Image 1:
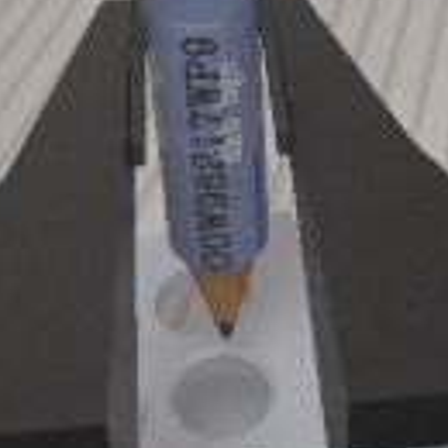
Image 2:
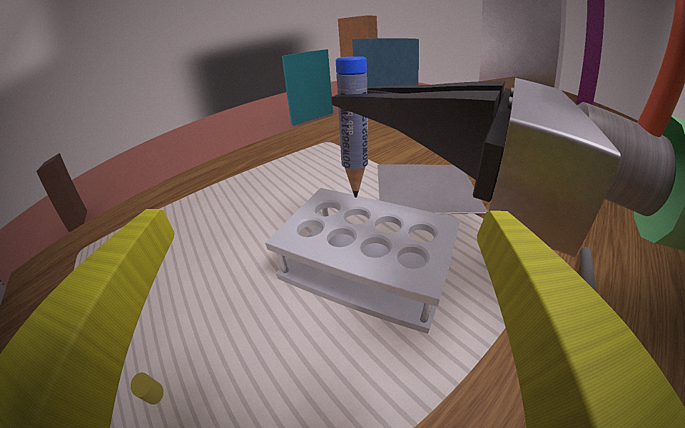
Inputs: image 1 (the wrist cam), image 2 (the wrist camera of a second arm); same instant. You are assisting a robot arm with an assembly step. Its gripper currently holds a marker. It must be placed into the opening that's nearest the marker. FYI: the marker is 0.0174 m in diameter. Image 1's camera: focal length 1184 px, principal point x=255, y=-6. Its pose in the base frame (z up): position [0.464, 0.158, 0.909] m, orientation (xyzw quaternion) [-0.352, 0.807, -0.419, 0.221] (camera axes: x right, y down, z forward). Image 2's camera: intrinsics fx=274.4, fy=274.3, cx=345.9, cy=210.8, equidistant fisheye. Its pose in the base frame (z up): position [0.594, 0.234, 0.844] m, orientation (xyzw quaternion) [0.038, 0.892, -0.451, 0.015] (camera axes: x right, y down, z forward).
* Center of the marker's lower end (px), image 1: x=226, y=335
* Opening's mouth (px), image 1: x=220, y=390
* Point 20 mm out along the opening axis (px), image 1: x=212, y=318
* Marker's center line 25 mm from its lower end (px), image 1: x=219, y=237
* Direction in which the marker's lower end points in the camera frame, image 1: [0.04, 0.83, 0.56]
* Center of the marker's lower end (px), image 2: x=355, y=197
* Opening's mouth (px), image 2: x=356, y=215
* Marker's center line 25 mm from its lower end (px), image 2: x=354, y=164
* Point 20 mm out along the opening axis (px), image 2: x=354, y=191
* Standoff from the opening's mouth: 14.0 mm
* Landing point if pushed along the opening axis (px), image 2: x=356, y=212
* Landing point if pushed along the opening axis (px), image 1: x=232, y=384
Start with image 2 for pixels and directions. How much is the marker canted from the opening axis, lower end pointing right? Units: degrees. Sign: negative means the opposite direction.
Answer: -1
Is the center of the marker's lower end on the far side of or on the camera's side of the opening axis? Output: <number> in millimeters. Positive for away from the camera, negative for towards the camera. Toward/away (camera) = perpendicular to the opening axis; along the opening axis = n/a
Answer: 2.4
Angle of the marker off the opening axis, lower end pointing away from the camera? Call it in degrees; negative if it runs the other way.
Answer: -1
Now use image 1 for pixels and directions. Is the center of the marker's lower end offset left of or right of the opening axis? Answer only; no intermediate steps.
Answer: Right
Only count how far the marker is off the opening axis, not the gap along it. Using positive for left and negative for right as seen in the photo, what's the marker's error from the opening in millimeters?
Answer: -2.3 mm
